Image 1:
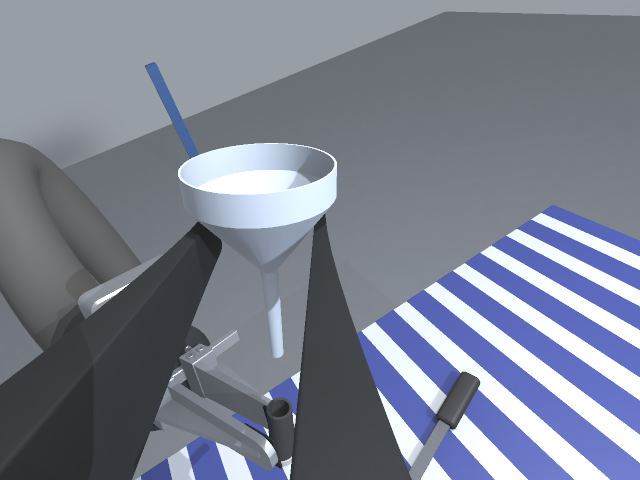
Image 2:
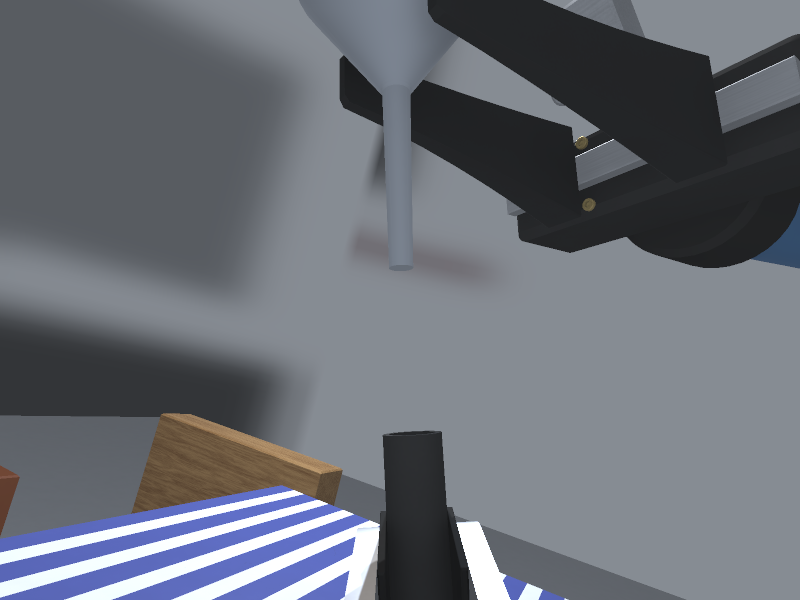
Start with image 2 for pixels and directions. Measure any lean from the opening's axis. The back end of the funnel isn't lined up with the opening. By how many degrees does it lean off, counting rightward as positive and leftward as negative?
+2°
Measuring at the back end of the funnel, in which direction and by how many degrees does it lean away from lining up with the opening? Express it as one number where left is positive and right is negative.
-2°
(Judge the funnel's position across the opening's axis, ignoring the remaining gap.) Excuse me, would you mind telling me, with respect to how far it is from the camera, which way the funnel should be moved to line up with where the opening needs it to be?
Nearer the camera
